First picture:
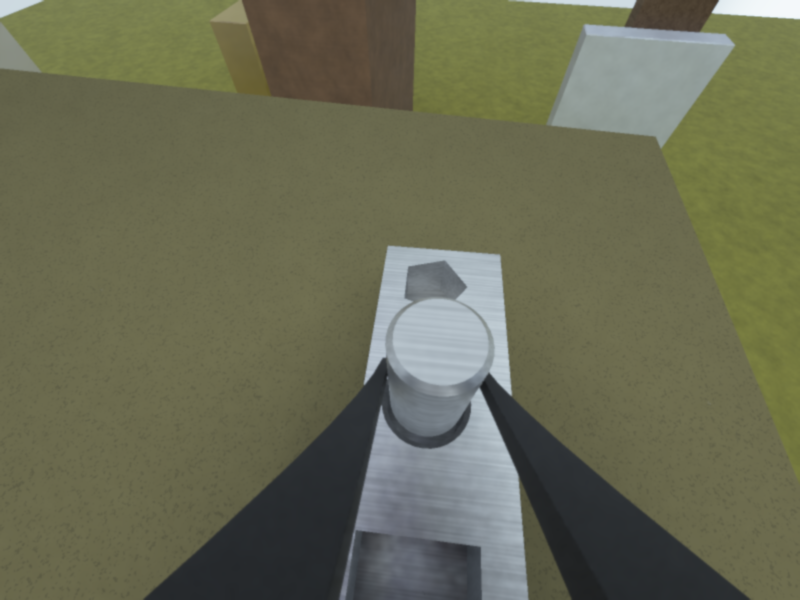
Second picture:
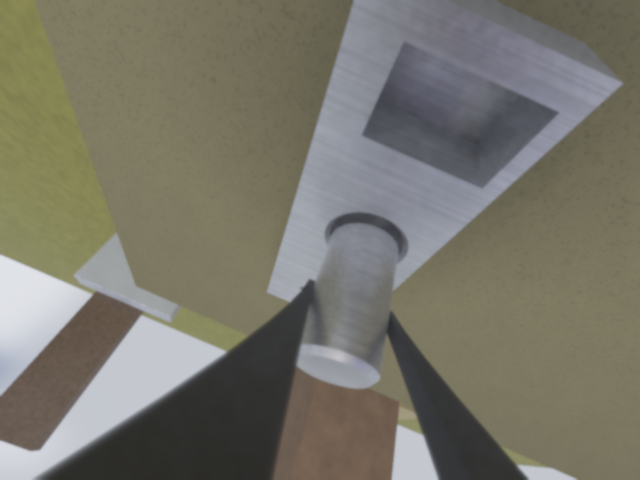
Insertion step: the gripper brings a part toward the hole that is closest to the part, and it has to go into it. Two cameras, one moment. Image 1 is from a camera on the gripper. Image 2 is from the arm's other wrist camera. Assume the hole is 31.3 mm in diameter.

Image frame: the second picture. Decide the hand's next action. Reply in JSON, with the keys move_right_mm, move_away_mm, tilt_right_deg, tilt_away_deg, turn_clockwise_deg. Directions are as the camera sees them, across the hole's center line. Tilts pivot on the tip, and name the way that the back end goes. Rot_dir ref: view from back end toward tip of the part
{"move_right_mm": 0.2, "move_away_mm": -0.4, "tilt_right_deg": 0, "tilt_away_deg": 0, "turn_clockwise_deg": 0}

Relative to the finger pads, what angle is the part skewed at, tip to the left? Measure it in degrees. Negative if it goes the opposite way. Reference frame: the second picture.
0

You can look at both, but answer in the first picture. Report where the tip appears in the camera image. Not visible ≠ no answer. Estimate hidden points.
(426, 398)

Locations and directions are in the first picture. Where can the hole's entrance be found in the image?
(426, 400)

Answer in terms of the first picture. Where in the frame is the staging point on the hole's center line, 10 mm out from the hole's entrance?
(428, 392)

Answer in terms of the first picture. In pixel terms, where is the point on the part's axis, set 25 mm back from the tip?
(431, 376)

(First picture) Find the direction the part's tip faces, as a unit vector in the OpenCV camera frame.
[0.00, 0.55, 0.84]

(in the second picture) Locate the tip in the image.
(364, 244)

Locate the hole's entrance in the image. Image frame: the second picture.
(364, 243)

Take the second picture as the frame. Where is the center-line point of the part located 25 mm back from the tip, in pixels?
(351, 294)

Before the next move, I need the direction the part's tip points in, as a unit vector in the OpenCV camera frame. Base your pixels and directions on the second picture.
[0.28, -0.73, 0.62]

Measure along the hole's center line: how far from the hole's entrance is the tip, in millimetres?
0.1 mm

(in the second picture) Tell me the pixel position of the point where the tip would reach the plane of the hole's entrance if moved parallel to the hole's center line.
(364, 244)

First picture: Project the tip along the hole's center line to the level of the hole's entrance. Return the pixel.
(426, 399)
